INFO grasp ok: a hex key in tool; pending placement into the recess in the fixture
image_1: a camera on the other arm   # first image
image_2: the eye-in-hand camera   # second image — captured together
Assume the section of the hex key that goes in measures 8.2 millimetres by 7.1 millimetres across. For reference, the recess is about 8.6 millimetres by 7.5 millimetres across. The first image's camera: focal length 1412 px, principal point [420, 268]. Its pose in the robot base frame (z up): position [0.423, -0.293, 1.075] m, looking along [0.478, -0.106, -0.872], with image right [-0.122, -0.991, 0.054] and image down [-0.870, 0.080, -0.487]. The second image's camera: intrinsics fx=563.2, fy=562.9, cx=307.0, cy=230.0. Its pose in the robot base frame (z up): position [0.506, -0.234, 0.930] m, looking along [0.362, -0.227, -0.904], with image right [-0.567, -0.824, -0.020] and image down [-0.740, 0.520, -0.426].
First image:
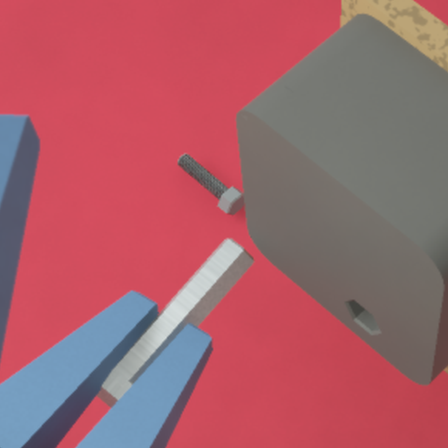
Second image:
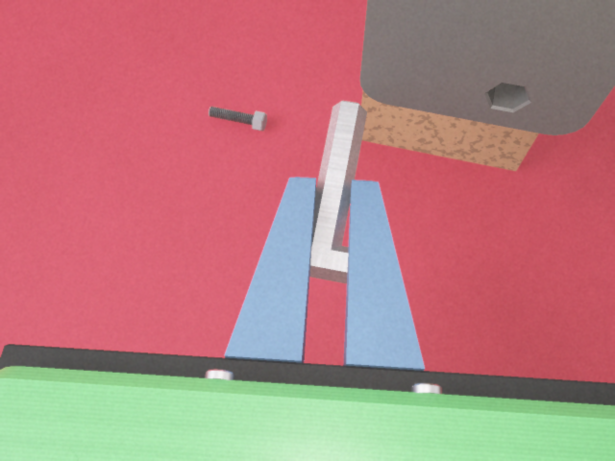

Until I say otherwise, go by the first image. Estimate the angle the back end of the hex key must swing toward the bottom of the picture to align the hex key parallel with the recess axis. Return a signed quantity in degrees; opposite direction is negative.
-7
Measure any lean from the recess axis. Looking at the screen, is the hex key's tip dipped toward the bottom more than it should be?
No
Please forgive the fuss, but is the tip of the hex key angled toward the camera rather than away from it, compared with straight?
Yes
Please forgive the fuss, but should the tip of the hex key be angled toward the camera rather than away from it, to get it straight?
No
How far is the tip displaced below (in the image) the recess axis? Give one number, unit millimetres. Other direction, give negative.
-26
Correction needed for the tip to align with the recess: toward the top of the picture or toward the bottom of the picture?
Down
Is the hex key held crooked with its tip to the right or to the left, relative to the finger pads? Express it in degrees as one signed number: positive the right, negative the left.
8
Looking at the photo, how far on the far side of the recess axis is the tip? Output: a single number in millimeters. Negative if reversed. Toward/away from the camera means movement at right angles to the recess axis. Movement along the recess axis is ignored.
23
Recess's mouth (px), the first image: [362, 317]
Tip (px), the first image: [241, 248]
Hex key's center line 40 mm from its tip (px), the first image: [109, 398]
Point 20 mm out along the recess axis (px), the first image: [289, 387]
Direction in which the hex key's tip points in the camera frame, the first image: [0.63, -0.75, 0.21]
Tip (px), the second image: [350, 107]
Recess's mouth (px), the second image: [507, 98]
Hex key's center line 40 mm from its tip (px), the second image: [317, 272]
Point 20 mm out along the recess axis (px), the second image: [497, 178]
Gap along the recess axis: 1 mm
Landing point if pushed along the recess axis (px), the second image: [351, 104]
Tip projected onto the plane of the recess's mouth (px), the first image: [244, 246]
